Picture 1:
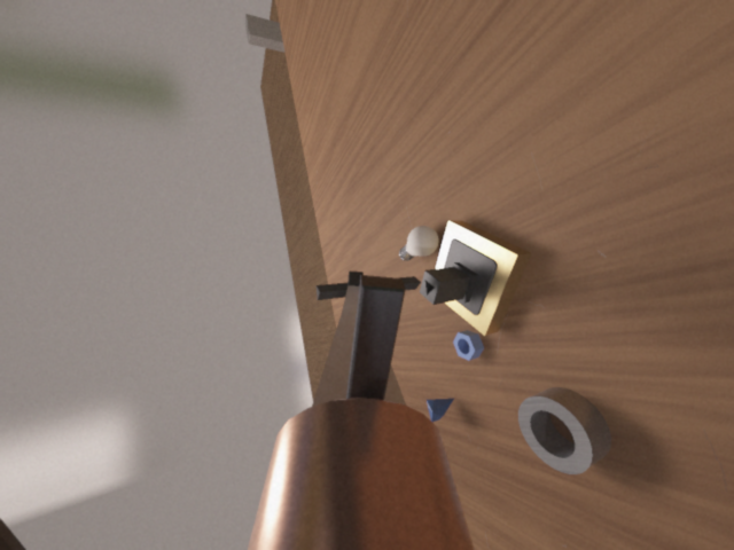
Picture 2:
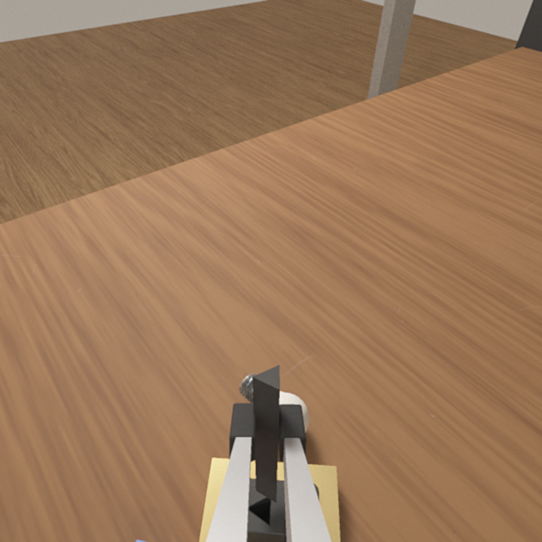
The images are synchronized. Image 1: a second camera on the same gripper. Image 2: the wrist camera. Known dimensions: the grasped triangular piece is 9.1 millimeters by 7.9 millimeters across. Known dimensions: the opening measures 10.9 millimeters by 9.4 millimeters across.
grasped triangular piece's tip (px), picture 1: (417, 282)
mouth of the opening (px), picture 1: (428, 287)
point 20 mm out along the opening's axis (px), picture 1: (404, 291)
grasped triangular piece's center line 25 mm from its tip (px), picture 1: (383, 286)
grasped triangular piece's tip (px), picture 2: (269, 490)
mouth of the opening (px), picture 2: (262, 509)
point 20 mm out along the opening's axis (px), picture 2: (262, 489)
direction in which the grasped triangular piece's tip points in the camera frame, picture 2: [-0.01, 0.79, 0.61]
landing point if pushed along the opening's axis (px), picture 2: (269, 497)
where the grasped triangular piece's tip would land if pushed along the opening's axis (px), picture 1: (425, 281)
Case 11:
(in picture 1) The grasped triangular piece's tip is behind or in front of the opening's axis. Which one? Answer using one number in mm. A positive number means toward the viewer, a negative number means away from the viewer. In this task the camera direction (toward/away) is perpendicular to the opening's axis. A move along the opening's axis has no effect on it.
-2.2
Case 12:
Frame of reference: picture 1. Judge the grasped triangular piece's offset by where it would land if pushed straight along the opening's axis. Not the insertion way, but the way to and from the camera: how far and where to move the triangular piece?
2.2 mm closer to the camera
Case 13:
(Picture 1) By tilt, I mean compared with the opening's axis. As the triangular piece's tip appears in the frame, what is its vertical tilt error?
Tip tilted down
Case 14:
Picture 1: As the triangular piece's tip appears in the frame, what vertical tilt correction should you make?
Tip tilted up
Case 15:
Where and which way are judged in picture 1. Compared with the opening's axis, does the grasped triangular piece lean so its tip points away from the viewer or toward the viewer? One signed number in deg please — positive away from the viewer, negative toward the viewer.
-5
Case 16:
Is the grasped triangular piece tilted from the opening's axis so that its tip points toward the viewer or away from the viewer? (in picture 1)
toward
